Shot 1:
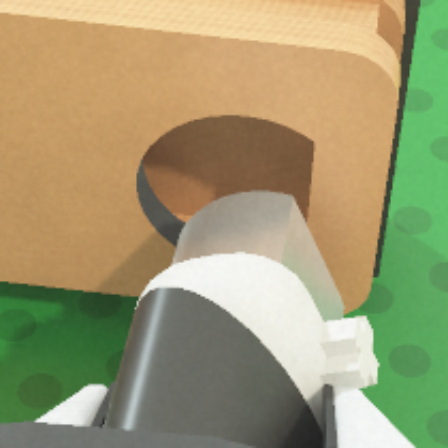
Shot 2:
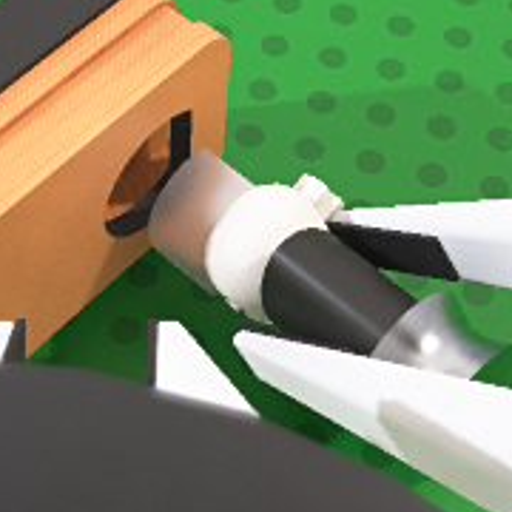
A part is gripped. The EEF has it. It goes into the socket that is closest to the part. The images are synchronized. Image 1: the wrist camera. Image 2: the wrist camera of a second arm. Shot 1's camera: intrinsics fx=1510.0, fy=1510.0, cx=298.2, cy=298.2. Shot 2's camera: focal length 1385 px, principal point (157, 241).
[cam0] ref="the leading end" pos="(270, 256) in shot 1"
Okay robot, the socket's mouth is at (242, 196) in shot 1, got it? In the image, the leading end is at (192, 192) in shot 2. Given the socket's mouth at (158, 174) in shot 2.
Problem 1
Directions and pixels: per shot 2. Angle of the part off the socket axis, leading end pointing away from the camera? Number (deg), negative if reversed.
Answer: 1.8
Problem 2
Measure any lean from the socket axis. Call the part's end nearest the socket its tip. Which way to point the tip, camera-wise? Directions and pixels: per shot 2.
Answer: Toward the camera.
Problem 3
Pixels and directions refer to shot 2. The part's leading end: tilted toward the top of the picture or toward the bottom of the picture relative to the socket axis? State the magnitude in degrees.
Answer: up, 0.9°
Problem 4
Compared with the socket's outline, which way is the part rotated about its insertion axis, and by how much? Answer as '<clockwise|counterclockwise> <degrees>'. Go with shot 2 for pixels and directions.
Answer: counterclockwise 23.7
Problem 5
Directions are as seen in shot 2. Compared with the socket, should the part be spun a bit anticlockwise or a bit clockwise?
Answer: clockwise
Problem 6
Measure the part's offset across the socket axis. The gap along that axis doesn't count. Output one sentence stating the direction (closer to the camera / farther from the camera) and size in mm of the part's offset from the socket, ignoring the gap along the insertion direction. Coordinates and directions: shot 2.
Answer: The part is 7 mm farther from the camera.
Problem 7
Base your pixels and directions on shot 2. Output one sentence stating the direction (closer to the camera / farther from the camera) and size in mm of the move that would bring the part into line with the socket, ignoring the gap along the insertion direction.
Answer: Move it 7 mm closer to the camera.
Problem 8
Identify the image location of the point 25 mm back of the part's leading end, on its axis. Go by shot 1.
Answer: (241, 406)
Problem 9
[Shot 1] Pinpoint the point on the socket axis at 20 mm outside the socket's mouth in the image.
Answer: (222, 313)
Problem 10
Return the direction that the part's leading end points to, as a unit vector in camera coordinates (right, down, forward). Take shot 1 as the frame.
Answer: [0.12, -0.72, 0.68]
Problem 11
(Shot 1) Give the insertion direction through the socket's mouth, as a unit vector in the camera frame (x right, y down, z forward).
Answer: [0.10, -0.74, 0.66]
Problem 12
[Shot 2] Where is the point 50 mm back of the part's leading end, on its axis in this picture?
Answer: (408, 364)
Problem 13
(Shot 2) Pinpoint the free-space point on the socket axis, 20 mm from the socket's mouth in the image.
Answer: (243, 239)
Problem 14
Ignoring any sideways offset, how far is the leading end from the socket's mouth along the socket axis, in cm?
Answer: 0.4 cm
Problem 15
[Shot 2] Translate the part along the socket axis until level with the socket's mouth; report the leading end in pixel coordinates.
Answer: (174, 179)
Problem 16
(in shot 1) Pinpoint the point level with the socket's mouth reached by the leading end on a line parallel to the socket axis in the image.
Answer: (274, 232)
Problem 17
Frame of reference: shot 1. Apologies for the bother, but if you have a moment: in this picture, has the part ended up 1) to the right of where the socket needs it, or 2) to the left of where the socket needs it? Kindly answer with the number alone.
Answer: 1
